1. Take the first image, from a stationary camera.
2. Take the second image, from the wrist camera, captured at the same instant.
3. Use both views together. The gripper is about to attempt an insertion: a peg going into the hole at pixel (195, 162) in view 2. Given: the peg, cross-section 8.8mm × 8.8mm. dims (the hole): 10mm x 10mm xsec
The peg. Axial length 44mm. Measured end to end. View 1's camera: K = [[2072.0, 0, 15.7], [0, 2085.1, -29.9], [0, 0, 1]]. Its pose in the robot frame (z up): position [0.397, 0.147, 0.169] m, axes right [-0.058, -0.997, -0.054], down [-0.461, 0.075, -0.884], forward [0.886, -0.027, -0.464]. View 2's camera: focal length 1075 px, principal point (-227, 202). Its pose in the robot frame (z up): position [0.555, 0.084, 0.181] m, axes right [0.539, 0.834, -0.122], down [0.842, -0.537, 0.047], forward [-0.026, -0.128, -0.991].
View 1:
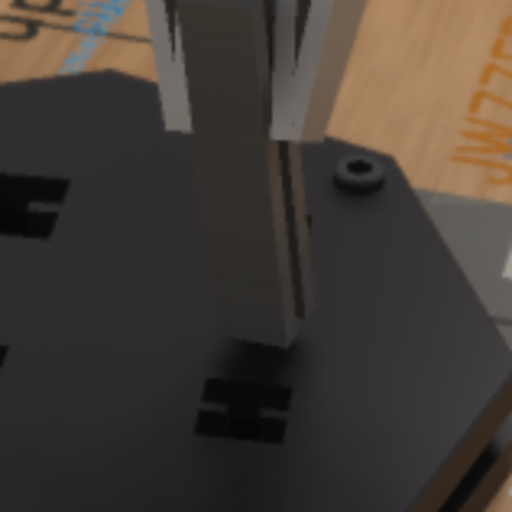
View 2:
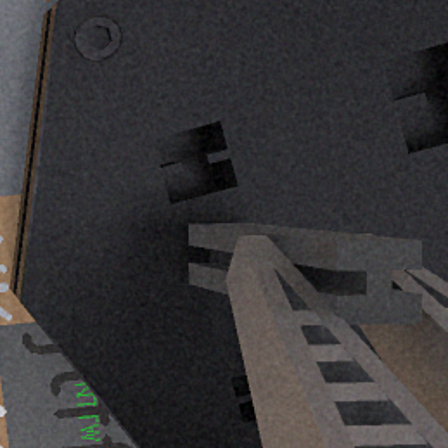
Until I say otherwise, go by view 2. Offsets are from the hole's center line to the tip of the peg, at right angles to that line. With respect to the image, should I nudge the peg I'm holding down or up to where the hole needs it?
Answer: up

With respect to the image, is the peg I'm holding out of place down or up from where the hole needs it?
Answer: down

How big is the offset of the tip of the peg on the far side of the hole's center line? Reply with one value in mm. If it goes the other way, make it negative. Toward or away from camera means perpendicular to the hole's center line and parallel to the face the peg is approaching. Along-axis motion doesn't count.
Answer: 5.3

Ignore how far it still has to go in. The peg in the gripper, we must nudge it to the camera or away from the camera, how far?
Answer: To the camera, 5.3 mm.

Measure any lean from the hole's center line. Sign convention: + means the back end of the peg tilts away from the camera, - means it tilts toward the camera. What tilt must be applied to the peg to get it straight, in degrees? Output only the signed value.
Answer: -4.8

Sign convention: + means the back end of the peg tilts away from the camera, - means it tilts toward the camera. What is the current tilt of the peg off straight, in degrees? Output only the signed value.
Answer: +4.8

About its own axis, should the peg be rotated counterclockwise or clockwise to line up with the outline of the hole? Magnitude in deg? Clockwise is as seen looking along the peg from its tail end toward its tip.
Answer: Counterclockwise, 15.1 degrees
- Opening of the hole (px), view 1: (243, 410)
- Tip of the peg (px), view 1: (266, 319)
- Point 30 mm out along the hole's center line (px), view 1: (242, 186)
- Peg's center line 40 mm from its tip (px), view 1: (233, 19)
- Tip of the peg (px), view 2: (219, 253)
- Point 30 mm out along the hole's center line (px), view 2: (261, 165)
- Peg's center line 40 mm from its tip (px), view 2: (359, 279)
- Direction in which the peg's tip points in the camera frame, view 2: [0.03, -0.02, 1.00]
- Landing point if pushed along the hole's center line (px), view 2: (214, 251)
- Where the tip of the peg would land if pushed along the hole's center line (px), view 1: (266, 337)

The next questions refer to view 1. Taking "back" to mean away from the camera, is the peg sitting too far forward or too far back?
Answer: too far back
